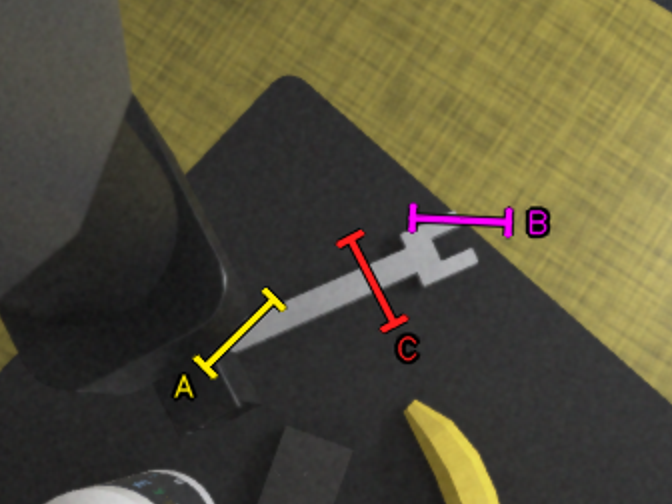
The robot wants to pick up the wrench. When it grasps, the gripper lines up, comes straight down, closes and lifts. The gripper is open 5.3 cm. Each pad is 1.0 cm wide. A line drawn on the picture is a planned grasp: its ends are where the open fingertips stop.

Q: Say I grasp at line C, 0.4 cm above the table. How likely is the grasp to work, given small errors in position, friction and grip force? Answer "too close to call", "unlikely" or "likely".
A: likely
